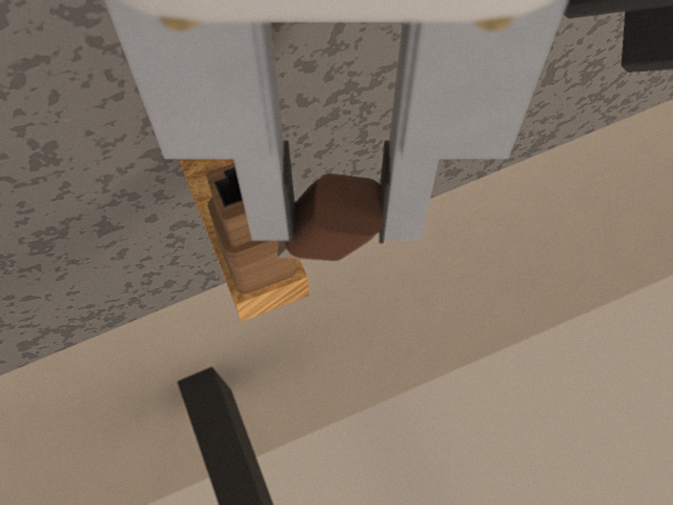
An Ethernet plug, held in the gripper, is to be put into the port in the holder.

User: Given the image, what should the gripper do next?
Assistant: Tilt the Ethernet plug's back end 14° to the left and 16° away from the viewer, pivoting on its tip. Twist it 23° anticlockwise, as seen from its back end. Move the Ethernet plug 0.012 m to the left and 0.022 m away from the viewer. Then push it straight in.
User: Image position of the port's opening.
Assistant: x=243, y=186
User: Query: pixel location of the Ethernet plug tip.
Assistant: x=301, y=246
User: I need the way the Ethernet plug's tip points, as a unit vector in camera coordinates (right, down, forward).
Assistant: [-0.28, 0.19, 0.94]
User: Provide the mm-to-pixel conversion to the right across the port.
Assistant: 3.9
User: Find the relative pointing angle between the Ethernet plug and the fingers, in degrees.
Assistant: 21°
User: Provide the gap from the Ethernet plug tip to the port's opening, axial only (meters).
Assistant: 0.004 m
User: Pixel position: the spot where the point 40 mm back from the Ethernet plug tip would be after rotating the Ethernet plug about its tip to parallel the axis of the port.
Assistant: x=292, y=157
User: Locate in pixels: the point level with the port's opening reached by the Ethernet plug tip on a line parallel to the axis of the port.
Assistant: x=301, y=253
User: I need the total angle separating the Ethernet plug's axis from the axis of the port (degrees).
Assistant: 21°
